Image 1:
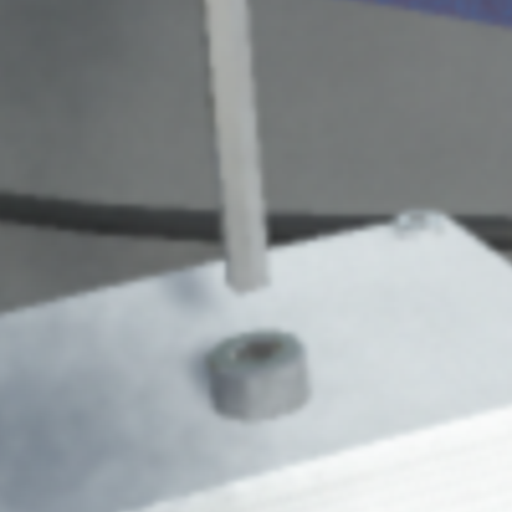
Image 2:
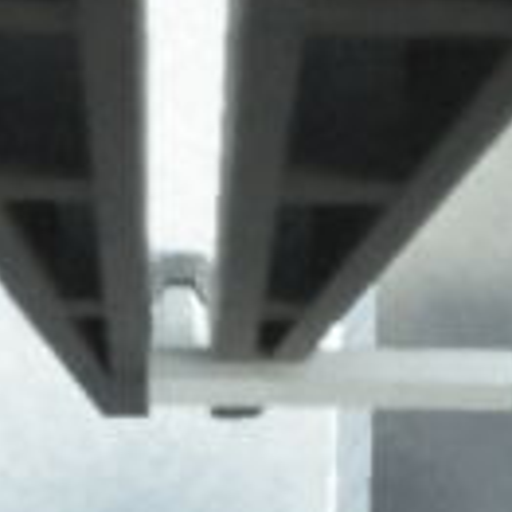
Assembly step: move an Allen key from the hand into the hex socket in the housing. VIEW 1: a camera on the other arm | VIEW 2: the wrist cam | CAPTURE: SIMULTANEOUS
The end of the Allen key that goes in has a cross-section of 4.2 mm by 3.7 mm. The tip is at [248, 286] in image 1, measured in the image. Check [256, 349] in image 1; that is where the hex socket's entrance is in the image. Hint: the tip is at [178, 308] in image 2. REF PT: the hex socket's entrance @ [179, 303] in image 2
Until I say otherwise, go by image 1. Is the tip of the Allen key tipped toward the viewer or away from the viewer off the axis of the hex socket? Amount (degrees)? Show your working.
Tip at [248, 286]
20 mm back along its center line: [229, 79]
If it were straight, that would be at [229, 79]
The difference has a component of 0.0 px away from the viewer
At about 2.89 px/mm, that's 0.0 / 2.89 = 0.0 mm
Its tail end leans asin(0.0 / 20) = 0° that way
=> 0 degrees

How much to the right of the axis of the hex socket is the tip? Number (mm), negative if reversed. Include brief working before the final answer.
Tip at [248, 286], hex socket at [256, 349]
Gap along the axis ≈ 6.5 mm
Pushed straight in, it lands at [255, 349]
Its miss has a component of 0.3 px to the left
Scale that way ≈ 10.45 px/mm
Offset = 0.3 / 10.45 = 0.0 mm
=> 0.0
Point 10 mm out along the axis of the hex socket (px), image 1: [245, 251]
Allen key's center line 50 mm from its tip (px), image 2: [180, 360]
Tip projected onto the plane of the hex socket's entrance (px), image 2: [178, 303]
